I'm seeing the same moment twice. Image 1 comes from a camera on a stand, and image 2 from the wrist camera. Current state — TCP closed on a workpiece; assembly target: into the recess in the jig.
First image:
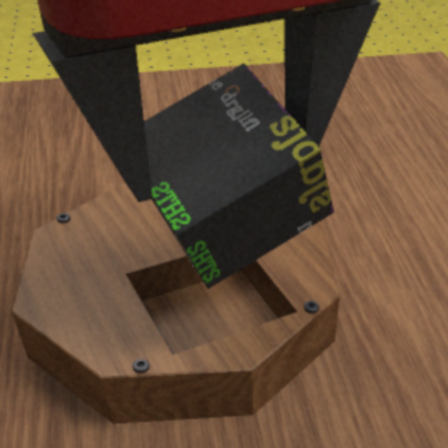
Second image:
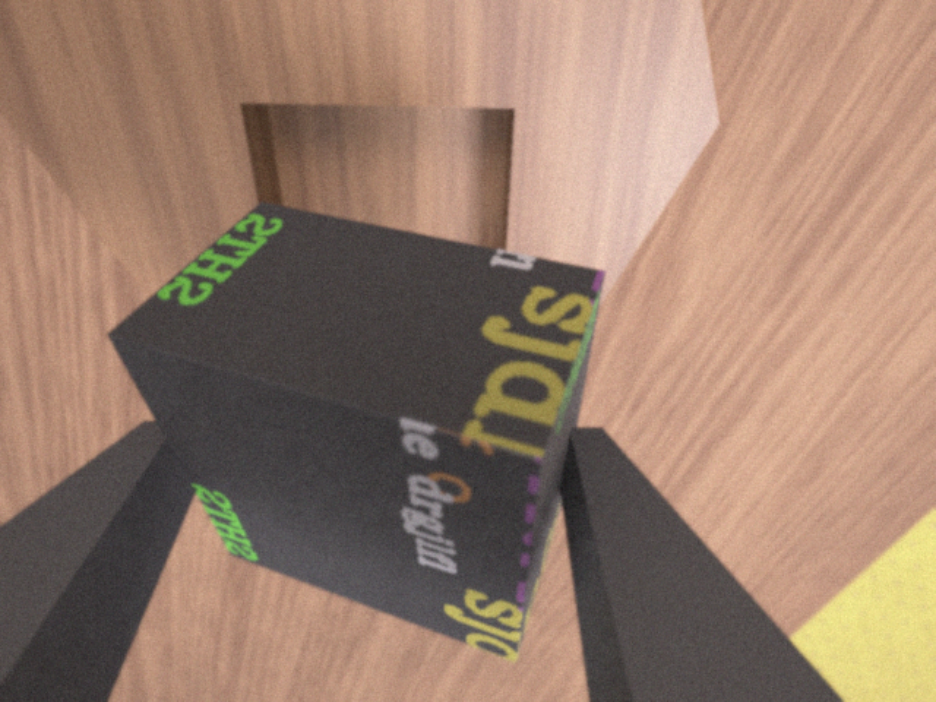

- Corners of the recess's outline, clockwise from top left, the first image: [125, 273], [240, 239], [297, 311], [172, 355]
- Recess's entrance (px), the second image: [385, 233]
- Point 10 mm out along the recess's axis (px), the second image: [380, 254]
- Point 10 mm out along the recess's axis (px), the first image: [207, 272]
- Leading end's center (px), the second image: [430, 363]

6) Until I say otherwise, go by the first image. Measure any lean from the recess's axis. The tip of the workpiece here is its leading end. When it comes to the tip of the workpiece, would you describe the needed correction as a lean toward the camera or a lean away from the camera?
Toward

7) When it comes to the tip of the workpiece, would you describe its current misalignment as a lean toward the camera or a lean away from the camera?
Away
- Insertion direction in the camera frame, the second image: [0.00, -0.58, 0.82]
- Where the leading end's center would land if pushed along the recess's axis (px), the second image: [439, 254]
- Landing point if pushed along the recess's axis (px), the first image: [240, 290]
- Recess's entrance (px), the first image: [209, 292]
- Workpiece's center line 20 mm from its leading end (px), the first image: [221, 166]
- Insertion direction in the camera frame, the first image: [-0.02, 0.70, 0.72]

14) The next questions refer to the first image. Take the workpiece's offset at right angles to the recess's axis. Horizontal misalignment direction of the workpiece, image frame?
right

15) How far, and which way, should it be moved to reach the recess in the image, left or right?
12.3 mm left
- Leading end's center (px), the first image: [238, 204]
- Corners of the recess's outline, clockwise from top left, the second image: [239, 102], [515, 108], [501, 336], [282, 332]
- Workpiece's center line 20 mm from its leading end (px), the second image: [375, 458]

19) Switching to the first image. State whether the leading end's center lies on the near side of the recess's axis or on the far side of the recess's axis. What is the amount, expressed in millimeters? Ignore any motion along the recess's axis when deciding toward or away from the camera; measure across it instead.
0.1 mm to the far side

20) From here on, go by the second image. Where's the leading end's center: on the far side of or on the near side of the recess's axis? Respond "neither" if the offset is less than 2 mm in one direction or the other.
Far side
